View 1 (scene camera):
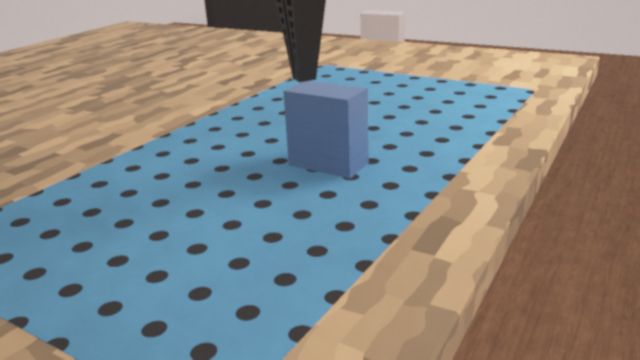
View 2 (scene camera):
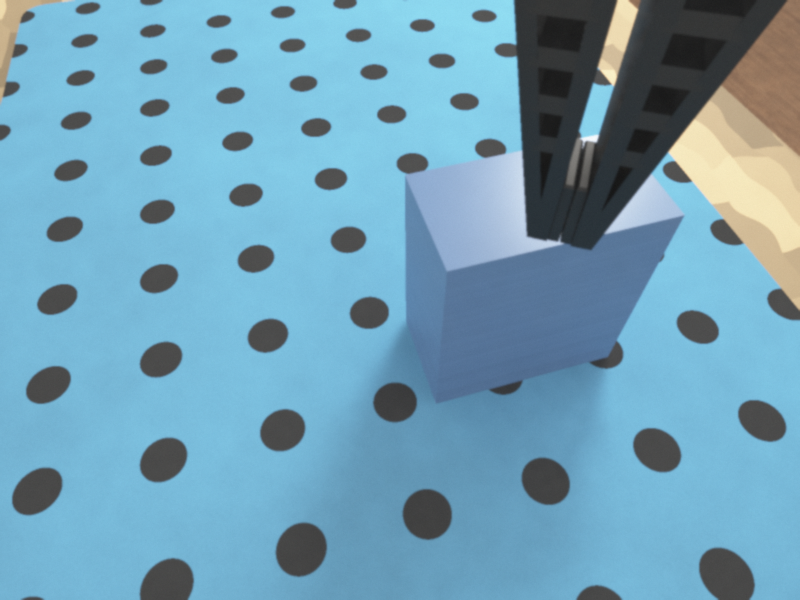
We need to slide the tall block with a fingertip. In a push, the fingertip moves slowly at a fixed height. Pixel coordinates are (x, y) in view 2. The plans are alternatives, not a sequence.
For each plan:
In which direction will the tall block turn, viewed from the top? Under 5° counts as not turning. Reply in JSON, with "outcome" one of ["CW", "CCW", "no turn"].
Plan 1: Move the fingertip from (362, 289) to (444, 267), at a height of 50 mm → {"outcome": "no turn"}
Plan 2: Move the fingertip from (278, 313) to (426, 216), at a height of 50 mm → {"outcome": "CW"}
